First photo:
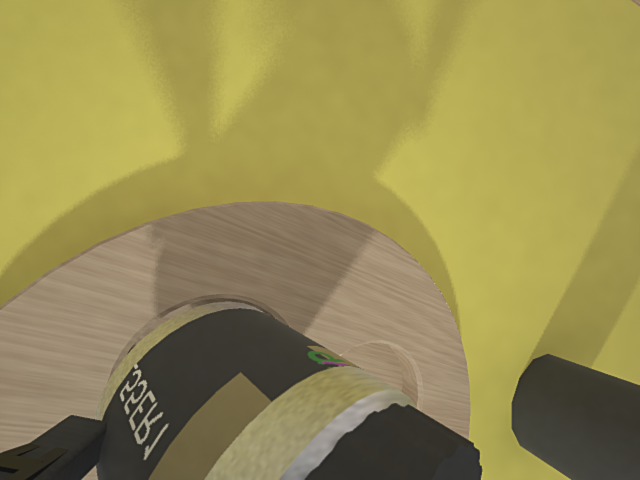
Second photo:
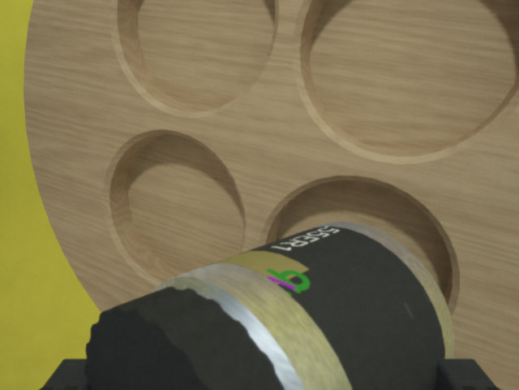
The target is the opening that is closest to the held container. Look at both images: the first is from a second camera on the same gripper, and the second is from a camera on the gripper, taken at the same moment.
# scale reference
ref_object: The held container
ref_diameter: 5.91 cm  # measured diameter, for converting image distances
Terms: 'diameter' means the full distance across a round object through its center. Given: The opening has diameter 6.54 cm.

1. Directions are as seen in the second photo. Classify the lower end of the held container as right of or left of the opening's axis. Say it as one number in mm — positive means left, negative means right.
-7.0

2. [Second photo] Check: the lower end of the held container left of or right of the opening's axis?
Right

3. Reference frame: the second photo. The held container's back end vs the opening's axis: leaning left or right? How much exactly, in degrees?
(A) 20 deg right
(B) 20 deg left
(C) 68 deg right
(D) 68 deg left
B

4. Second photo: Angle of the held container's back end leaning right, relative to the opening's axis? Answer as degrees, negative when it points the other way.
-20

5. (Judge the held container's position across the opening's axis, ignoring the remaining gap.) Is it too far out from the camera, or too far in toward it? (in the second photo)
Too far out from the camera, 4.2 mm.

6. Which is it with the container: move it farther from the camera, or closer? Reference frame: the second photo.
Move it closer to the camera, 4.2 mm.
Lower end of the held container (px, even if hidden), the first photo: (206, 388)
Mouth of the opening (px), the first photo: (215, 385)
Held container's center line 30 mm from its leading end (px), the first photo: (254, 449)
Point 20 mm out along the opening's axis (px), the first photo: (221, 416)
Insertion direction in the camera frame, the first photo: [-0.41, -0.03, 0.91]
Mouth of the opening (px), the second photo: (349, 273)
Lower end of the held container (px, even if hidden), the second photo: (356, 313)
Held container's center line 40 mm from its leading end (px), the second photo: (273, 372)
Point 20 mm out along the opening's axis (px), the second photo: (336, 300)
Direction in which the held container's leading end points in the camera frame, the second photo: [0.68, -0.15, 0.72]
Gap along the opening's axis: 14.9 mm
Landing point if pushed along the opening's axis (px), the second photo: (364, 292)
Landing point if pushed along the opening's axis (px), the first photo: (203, 368)
